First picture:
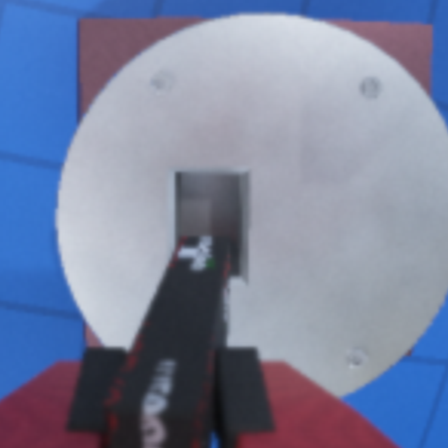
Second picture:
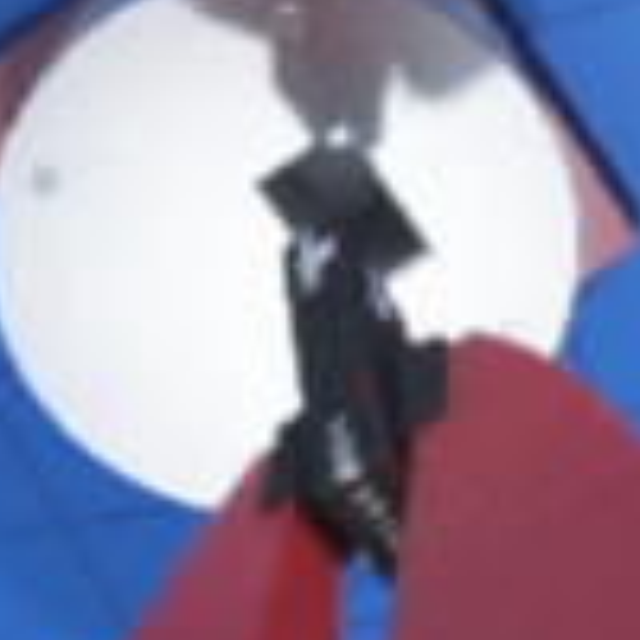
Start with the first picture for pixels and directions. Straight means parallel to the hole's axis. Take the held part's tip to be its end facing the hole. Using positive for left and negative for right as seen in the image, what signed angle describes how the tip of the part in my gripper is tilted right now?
-3°
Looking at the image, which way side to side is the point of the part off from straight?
Right
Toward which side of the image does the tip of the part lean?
Right
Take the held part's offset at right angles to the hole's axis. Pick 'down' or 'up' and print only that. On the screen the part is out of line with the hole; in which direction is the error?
down
